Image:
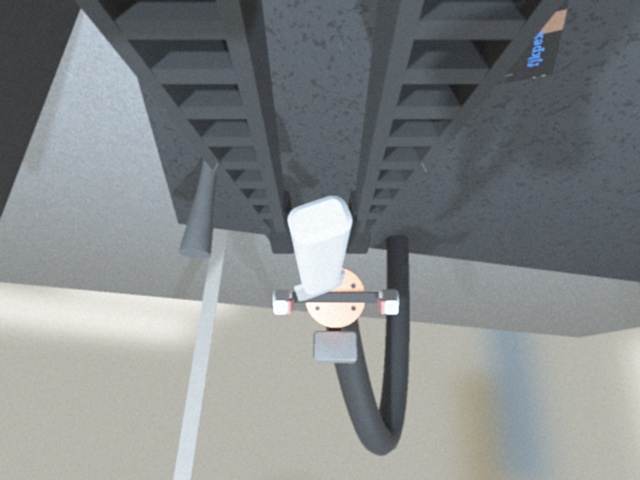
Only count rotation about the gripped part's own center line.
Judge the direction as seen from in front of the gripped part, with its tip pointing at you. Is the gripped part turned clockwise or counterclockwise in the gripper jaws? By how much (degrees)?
clockwise, 20°
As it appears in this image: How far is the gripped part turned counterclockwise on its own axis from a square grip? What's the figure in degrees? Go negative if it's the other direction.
20
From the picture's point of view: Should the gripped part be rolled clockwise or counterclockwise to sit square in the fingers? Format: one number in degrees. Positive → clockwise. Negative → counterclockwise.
20
